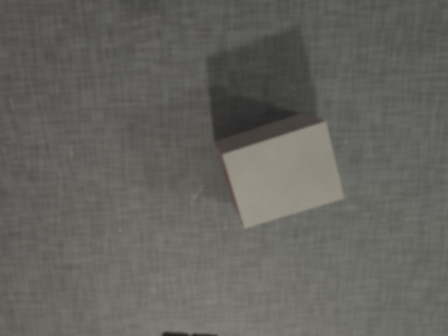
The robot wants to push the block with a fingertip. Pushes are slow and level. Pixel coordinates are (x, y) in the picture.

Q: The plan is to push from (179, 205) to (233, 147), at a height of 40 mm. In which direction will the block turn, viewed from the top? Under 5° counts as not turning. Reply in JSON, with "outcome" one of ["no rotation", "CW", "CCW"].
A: {"outcome": "CW"}
